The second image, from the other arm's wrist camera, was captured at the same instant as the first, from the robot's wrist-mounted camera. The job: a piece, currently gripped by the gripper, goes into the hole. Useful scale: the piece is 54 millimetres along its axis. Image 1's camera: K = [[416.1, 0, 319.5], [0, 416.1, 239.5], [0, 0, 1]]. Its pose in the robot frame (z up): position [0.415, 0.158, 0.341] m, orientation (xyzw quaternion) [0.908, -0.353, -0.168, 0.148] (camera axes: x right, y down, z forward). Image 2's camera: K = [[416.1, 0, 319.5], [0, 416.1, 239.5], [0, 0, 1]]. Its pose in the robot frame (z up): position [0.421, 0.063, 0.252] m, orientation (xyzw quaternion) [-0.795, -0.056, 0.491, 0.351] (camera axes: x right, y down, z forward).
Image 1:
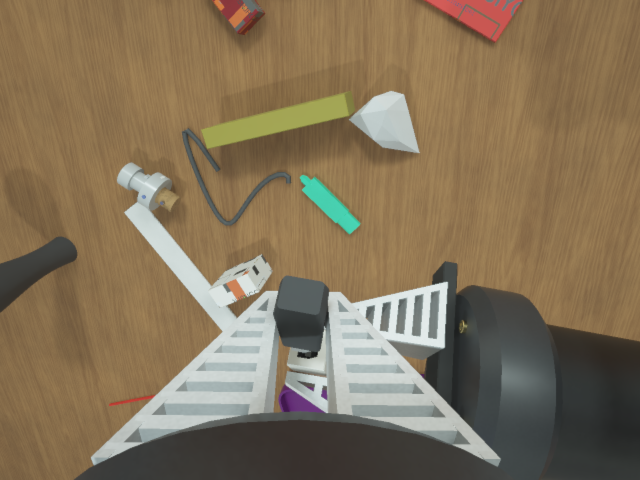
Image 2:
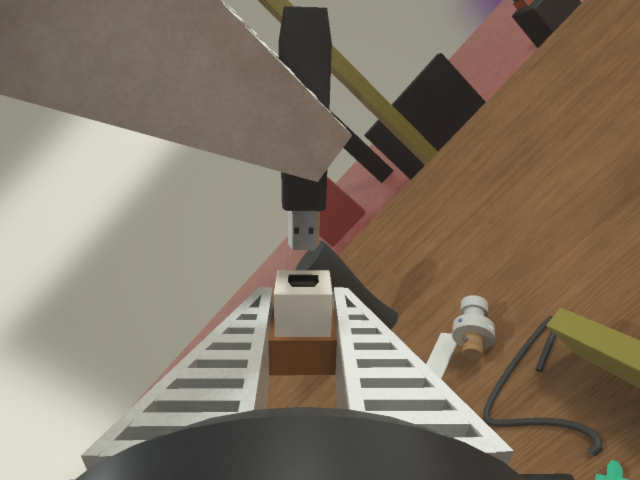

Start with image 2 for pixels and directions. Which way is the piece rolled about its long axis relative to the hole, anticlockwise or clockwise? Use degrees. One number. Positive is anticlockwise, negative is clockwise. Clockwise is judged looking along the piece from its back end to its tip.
0

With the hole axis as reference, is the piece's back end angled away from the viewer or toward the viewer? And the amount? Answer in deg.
Toward, 9°

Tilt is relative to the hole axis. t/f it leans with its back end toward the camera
true

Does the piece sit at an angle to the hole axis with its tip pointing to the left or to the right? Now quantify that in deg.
0°

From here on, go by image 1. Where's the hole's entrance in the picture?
(308, 347)

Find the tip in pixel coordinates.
(304, 340)

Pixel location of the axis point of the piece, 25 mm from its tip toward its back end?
(303, 323)

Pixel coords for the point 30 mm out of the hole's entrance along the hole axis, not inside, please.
(294, 326)

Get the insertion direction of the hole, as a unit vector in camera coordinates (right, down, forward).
[0.13, 0.44, 0.89]

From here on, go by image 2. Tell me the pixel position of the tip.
(303, 243)

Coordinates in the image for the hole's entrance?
(303, 280)

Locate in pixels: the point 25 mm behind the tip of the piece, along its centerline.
(304, 149)

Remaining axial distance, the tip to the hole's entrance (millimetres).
11 mm

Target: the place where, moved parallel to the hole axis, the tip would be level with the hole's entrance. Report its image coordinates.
(303, 280)

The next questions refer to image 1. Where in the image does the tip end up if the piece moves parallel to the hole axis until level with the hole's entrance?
(308, 347)
